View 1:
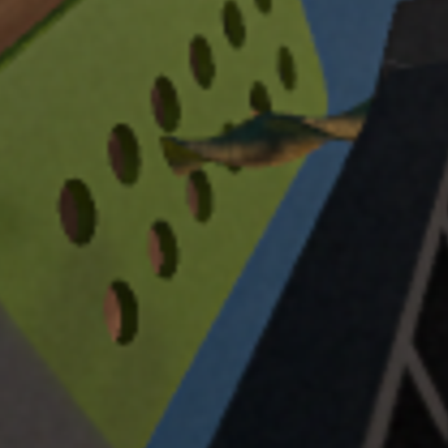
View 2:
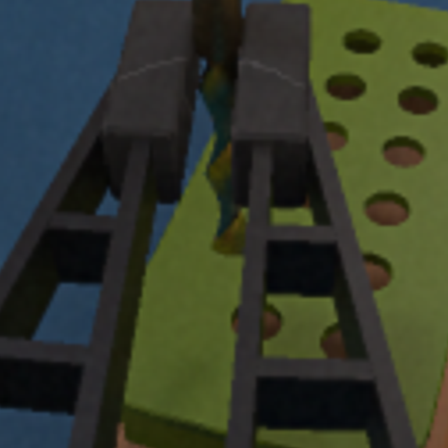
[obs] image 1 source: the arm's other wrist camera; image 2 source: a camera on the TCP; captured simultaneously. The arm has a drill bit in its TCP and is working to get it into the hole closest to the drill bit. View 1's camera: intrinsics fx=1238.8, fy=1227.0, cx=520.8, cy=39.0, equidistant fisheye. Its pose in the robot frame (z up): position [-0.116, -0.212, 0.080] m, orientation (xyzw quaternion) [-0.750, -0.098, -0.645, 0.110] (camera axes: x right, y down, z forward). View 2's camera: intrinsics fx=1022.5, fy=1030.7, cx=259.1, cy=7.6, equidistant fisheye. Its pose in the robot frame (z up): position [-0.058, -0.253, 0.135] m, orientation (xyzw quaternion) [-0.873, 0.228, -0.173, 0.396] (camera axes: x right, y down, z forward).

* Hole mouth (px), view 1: x=78, y=212
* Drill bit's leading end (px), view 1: x=171, y=156
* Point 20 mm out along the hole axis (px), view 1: x=251, y=189
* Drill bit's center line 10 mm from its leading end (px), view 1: x=262, y=140
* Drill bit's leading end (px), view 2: x=231, y=249
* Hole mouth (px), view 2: x=256, y=320
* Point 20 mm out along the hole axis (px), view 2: x=255, y=225
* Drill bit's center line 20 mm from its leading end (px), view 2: x=224, y=136
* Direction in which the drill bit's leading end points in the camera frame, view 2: [0.02, 0.81, 0.58]
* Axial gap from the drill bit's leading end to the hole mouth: 11.9 mm
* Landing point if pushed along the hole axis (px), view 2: x=233, y=303
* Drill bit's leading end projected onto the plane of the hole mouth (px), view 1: x=71, y=170
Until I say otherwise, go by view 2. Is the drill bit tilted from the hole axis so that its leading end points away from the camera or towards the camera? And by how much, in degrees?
1 deg towards
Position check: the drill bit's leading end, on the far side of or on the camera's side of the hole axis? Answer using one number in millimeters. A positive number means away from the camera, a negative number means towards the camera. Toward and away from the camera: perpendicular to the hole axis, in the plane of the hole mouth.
3.0
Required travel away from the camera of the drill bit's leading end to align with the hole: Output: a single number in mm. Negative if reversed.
-3.0
